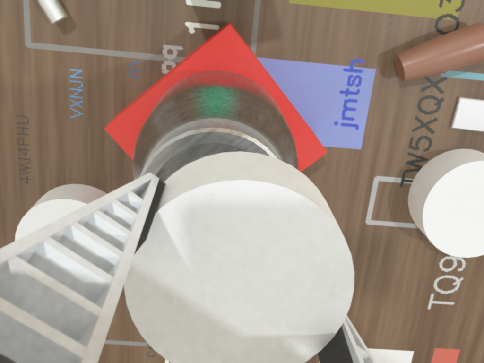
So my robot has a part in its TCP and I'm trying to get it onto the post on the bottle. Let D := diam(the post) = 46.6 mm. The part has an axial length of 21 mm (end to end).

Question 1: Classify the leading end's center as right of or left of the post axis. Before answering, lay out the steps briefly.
Leading end at (237, 245), post at (214, 204)
Gap along the axis ≈ 21.7 mm
Pushed straight on, it lands at (236, 212)
Its miss has a component of 22.0 px right
Scale that way ≈ 3.35 px/mm
Offset = 22.0 / 3.35 = 6.6 mm
So: right

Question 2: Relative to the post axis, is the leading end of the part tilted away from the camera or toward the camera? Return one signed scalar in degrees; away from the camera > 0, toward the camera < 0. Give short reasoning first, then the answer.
If it were straight, the part would be seen about 27° from end-on
It's seen about 27° from end-on
Its back end leans 27 - 27 = 0°
So: 0

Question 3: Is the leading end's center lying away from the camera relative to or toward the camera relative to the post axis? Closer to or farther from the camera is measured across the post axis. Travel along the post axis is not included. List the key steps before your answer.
Leading end at (237, 245), post at (214, 204)
Gap along the axis ≈ 21.7 mm
Pushed straight on, it lands at (236, 212)
Its miss has a component of 7.5 px away from the camera
Scale that way ≈ 3.09 px/mm
Offset = 7.5 / 3.09 = 2.4 mm
So: away

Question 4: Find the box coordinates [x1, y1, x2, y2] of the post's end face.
[138, 131, 288, 270]

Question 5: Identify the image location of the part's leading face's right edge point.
(334, 244)

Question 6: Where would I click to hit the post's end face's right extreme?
(288, 204)

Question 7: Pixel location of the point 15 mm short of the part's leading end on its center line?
(239, 274)

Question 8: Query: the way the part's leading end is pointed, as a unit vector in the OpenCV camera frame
[-0.03, -0.34, 0.94]

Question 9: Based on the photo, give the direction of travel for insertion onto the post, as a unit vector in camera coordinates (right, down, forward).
[-0.03, -0.34, 0.94]
